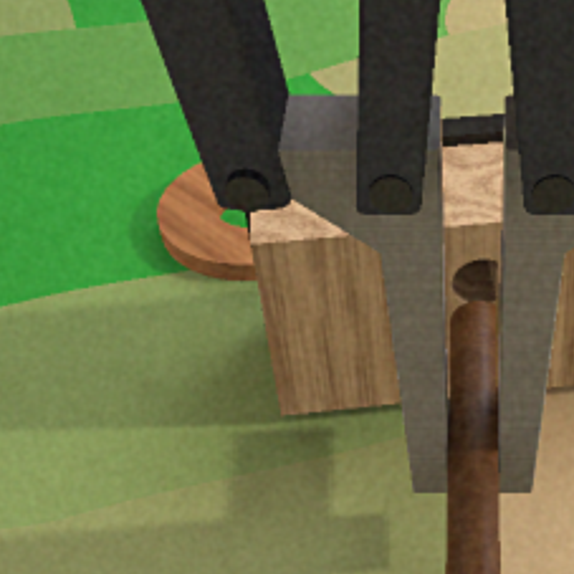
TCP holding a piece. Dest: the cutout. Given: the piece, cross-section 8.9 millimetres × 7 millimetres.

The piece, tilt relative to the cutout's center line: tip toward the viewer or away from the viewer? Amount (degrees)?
toward, 1 degree
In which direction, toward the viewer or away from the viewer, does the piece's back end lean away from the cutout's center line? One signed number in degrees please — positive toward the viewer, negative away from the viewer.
-1
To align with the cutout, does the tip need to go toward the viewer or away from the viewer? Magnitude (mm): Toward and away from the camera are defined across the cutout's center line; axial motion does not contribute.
toward, 3 mm
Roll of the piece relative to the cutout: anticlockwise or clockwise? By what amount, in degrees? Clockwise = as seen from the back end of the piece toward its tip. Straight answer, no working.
0 degrees
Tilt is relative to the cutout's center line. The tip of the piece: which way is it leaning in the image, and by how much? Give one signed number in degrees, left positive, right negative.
-8°
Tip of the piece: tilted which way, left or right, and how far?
8° to the right
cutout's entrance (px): (480, 282)
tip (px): (478, 322)
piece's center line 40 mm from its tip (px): (479, 534)
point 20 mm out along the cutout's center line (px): (501, 371)
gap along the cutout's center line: 5 mm
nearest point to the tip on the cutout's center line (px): (485, 303)
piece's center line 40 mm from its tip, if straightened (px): (523, 524)
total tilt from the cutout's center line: 9 degrees
